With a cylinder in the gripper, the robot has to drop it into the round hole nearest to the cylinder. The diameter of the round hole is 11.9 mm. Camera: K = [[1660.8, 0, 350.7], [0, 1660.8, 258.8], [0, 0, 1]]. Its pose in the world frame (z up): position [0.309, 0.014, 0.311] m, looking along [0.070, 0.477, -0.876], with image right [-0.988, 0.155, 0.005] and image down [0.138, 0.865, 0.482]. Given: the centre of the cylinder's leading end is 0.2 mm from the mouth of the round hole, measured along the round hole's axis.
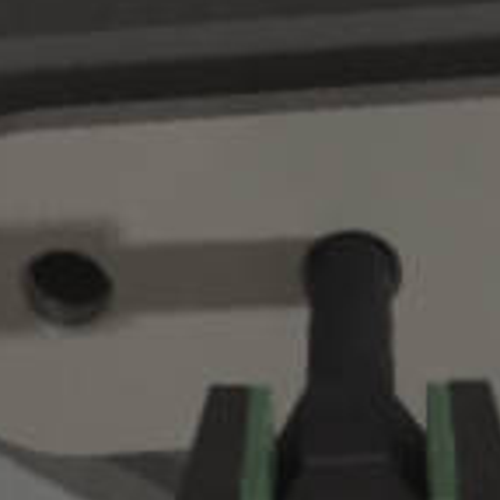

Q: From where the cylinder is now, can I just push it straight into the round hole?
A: Yes. It's lined up and straight, so slide it straight in.

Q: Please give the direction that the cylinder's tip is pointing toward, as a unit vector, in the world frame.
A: [0.00, 0.00, -1.00]

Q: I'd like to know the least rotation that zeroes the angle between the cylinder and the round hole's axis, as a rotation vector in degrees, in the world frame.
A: [0, 0, 0]

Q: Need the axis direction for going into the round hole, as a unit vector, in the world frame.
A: [0.00, 0.00, -1.00]

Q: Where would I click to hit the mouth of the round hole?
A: (350, 274)

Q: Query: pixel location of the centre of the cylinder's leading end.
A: (350, 271)

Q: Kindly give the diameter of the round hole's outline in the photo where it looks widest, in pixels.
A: 89

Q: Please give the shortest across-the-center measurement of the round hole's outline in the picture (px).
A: 78

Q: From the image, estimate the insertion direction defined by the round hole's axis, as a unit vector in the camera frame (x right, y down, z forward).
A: [0.00, -0.48, 0.88]

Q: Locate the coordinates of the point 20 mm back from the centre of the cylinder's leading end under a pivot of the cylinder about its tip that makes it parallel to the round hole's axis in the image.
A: (351, 351)

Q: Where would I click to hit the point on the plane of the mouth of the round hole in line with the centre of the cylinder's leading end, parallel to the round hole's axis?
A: (350, 271)

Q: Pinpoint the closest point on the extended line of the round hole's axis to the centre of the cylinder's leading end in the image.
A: (350, 274)
